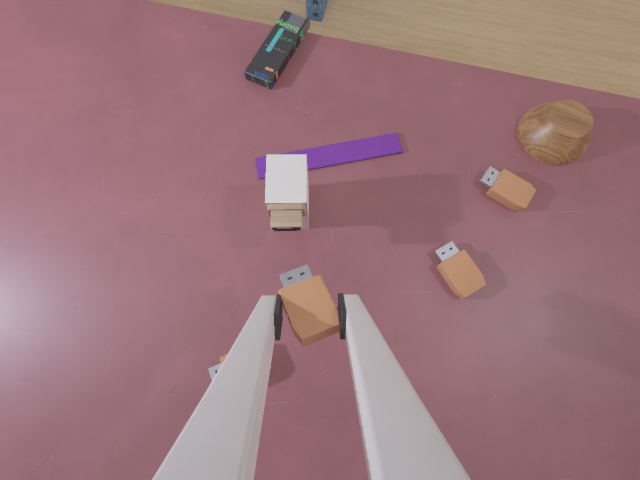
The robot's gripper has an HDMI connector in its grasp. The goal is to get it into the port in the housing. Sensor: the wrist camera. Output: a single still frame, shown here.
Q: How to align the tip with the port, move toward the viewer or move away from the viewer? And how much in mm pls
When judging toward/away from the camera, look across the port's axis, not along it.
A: 28 mm away

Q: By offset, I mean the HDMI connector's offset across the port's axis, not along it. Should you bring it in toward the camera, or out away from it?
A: Out away from it

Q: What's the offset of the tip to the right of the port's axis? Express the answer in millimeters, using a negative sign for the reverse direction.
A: 4

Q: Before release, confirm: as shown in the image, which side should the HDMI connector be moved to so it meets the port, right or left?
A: Left

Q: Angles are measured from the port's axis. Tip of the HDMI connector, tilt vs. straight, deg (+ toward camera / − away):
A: -27°

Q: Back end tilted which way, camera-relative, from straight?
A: Toward the camera.

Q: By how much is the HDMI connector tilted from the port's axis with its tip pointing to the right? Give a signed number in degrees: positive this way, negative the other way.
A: -19

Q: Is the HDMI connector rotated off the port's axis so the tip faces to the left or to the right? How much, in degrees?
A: 19 degrees left
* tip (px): [293, 271]
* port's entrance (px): [286, 229]
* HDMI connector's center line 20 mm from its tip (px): [308, 305]
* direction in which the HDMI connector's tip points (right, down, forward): [-0.38, -0.69, 0.62]
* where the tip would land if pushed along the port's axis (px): [294, 212]
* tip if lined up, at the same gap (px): [285, 281]
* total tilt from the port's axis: 33 degrees
